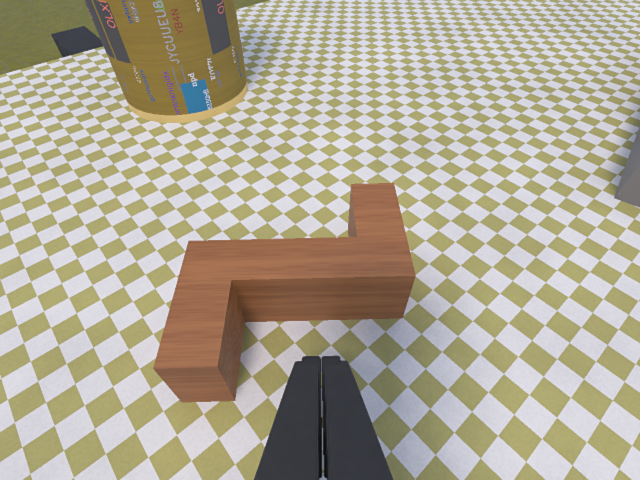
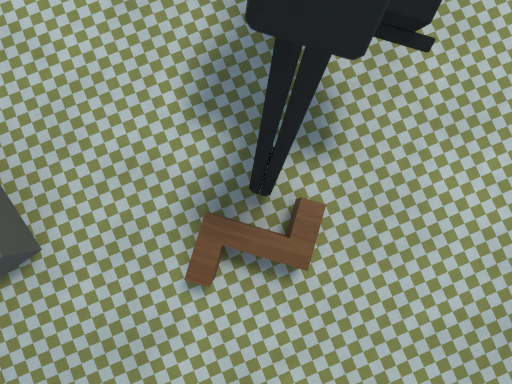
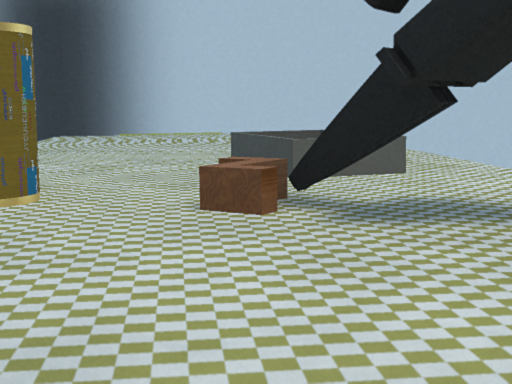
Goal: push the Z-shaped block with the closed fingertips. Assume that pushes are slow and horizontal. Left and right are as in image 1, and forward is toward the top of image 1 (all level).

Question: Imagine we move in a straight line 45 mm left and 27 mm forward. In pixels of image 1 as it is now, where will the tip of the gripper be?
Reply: (182, 291)

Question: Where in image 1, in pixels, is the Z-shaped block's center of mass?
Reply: (299, 280)

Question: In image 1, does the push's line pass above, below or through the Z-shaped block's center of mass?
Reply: Below it

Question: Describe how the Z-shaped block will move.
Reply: It slides, and turns clockwise by about 30° (seen from above).

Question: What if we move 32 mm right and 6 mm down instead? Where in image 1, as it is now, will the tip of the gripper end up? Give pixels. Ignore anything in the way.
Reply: (431, 380)

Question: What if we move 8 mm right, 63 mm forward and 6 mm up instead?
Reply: (343, 202)

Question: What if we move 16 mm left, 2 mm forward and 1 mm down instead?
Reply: (265, 367)
